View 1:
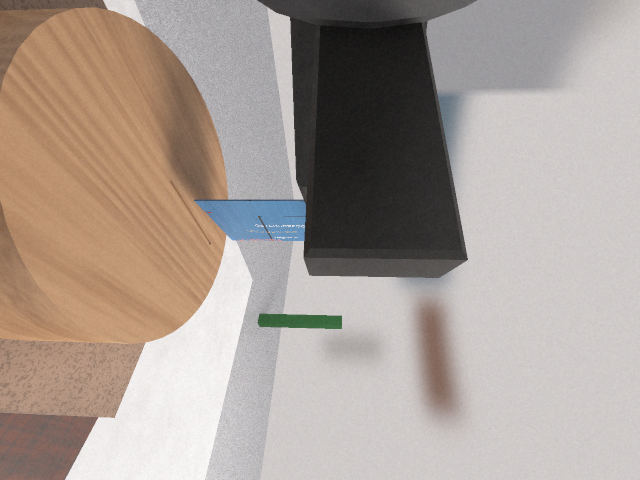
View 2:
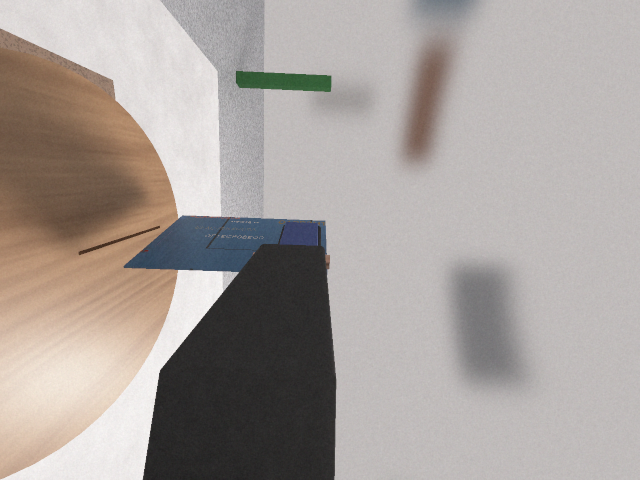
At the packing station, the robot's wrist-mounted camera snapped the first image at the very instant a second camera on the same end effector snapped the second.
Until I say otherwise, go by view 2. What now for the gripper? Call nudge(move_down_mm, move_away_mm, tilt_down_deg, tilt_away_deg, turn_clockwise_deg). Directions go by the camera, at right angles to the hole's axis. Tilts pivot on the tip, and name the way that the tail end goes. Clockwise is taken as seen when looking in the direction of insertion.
nudge(0.8, -4.9, 0, 0, 15)

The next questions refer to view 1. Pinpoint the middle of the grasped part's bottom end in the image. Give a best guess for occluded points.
(215, 223)

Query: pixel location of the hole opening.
(193, 216)

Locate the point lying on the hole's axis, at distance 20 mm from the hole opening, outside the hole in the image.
(226, 217)

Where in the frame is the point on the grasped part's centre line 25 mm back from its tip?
(257, 223)

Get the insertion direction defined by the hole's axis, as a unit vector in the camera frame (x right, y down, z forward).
[-1.00, -0.01, 0.05]

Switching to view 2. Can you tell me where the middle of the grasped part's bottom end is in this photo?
(157, 236)

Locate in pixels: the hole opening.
(127, 237)

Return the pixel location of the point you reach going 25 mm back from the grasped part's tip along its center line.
(207, 238)

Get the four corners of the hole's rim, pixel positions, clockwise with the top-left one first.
(80, 251), (158, 225), (159, 228), (80, 254)

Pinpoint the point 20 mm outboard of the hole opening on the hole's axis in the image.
(168, 239)

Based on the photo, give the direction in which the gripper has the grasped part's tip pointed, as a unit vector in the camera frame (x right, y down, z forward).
[-1.00, -0.04, -0.02]

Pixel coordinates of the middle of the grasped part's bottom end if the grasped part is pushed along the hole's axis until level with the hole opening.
(134, 236)

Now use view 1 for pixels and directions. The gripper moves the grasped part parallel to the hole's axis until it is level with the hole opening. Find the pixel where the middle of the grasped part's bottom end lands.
(196, 222)
